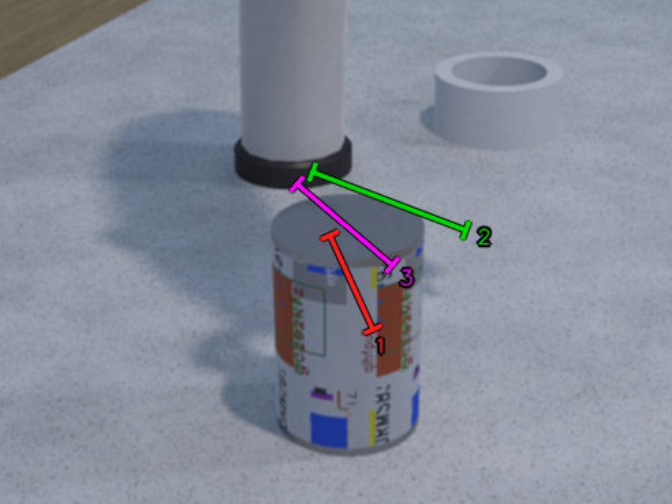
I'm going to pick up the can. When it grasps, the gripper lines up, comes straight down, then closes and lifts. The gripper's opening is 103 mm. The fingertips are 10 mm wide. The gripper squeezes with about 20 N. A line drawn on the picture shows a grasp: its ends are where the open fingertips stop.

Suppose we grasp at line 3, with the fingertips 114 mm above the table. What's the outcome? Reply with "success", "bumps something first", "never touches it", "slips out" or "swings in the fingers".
never touches it
